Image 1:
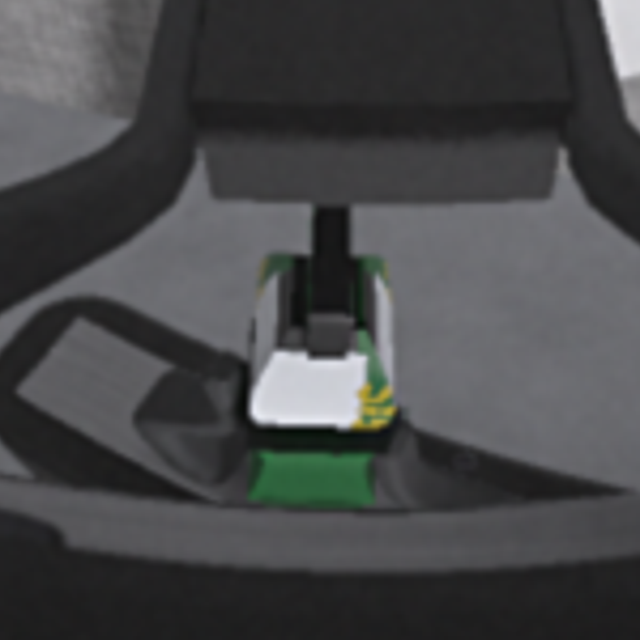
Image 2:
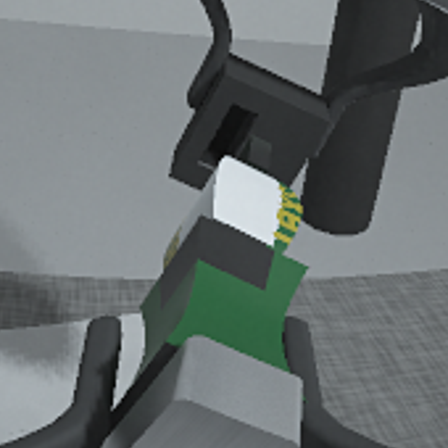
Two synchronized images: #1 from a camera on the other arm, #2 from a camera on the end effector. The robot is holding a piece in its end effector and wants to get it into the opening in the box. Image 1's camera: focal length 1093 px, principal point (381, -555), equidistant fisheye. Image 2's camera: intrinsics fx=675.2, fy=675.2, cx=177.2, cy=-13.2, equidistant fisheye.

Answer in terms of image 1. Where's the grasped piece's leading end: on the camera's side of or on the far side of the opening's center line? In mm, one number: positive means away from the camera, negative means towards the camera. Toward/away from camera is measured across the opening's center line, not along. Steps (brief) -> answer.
Image 1: leading end at (331, 256), opening at (318, 73)
Image 2: leading end at (243, 167), opening at (227, 139)
Let g be the gap along the axis, d the offset away from image 1's camera, and s the offset to the right in image 1
s ≈ 0.2 mm
In image 1 it looks 21.7 mm out along the axis: 0.62 g - 0.78 d = 21.7
In image 2 it looks 5.9 mm out along the axis: 0.46 g + 0.78 d + 0.42 s = 5.9
Solving: g = 25.5 mm, d = -7.6 mm
Answer: -7.6

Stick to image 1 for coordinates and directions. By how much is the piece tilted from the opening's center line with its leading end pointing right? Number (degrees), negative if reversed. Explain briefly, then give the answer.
Leading end at (331, 256)
50 mm back along its center line: (316, 403)
If it were straight, that would be at (343, 406)
The difference has a component of 26.7 px left
At about 7.14 px/mm, that's 26.7 / 7.14 = 3.7 mm
Its rear end leans asin(3.7 / 50) = 4° that way, so its leading end points right
Answer: +4

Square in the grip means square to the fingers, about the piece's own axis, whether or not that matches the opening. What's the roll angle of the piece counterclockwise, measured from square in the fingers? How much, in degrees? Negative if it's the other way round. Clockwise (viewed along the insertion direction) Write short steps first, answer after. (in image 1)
Across its leading end, its midline runs from (311, 256) to (352, 257)
Square in the fingers, that would run from (314, 248) to (350, 264)
So it's rolled about 27° clockwise
Answer: -27

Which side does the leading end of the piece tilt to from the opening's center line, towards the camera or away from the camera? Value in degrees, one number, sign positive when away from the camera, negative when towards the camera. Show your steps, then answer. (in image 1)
Leading end at (331, 256)
50 mm back along its center line: (316, 403)
If it were straight, that would be at (343, 406)
The difference has a component of 4.4 px away from the camera
At about 5.81 px/mm, that's 4.4 / 5.81 = 0.8 mm
Its rear end leans asin(0.8 / 50) = 1° that way, so its leading end points towards the camera
Answer: -1

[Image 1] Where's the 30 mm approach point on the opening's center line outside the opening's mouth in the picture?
(327, 221)

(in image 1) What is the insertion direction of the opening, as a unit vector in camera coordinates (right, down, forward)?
[0.00, -0.95, -0.32]

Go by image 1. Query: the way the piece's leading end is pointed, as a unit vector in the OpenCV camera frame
[0.08, -0.94, -0.32]

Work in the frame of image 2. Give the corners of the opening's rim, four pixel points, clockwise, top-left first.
(232, 104), (256, 115), (223, 172), (200, 162)

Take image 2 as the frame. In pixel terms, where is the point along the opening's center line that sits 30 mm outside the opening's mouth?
(223, 203)

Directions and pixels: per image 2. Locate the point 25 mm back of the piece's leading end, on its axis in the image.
(232, 231)

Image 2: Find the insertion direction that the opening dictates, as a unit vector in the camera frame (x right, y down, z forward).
[0.10, -0.25, 0.96]

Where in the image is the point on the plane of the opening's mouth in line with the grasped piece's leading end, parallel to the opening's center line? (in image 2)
(244, 116)

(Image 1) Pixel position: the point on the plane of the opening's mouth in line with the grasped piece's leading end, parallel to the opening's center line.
(323, 133)

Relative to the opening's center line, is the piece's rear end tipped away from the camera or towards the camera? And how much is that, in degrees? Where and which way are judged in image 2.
1° towards
